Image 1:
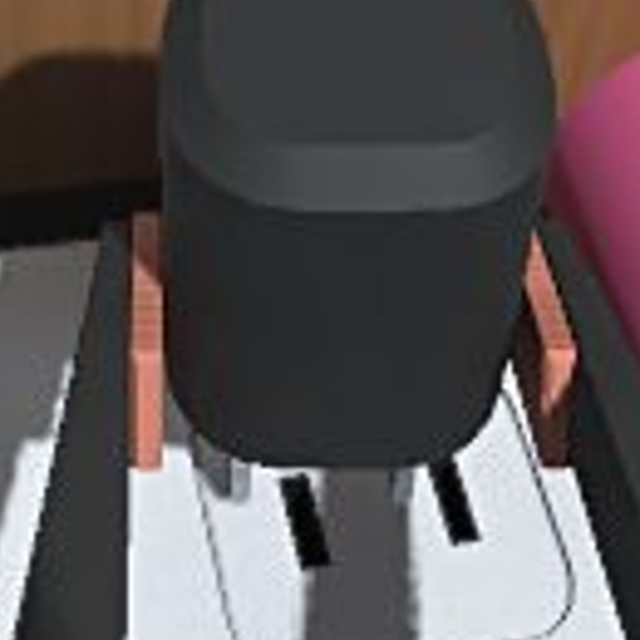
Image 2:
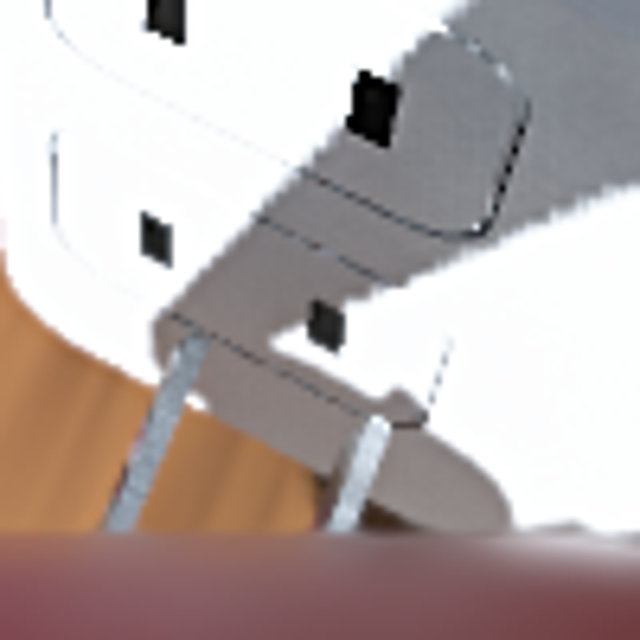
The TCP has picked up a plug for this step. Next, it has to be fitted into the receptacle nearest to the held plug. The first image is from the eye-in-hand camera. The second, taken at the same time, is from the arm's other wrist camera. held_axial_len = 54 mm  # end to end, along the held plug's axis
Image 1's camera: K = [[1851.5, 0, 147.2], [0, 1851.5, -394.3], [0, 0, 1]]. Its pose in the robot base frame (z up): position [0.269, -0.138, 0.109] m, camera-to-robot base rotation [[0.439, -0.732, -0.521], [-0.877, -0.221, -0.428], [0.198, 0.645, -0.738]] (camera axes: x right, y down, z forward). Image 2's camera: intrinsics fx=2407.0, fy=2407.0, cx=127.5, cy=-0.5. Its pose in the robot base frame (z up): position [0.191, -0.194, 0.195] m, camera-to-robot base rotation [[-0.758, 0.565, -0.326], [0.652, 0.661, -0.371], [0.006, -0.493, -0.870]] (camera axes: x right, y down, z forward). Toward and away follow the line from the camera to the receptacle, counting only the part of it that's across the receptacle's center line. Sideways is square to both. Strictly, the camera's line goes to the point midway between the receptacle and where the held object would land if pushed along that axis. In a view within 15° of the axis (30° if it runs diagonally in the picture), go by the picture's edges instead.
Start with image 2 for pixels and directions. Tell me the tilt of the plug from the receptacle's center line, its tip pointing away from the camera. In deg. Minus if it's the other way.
-1
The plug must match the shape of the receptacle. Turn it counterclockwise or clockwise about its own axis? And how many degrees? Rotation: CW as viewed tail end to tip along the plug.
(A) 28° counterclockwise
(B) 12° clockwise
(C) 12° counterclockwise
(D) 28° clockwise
C
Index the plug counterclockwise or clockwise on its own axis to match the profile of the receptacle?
Counterclockwise
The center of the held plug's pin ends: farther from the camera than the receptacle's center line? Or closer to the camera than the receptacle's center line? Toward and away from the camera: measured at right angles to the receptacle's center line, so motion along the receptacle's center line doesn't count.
Farther
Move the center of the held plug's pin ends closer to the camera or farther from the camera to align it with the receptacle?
Closer
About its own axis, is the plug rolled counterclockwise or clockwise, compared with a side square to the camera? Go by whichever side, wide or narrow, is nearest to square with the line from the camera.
Clockwise
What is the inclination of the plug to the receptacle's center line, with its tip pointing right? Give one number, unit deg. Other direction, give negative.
-7
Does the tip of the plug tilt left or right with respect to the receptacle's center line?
Left
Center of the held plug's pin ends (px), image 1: [317, 467]
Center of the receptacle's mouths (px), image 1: [378, 508]
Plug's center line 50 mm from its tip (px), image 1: [354, 81]
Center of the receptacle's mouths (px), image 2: [240, 284]
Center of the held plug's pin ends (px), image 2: [280, 387]
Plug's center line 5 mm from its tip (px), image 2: [253, 456]
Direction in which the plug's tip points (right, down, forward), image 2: [0.38, -0.82, 0.42]
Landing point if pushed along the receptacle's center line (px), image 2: [310, 334]
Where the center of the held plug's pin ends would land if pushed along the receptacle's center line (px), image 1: [309, 491]
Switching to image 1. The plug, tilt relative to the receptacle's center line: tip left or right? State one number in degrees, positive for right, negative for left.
+7
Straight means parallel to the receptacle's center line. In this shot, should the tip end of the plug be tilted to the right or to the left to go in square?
It should be tilted to the left.
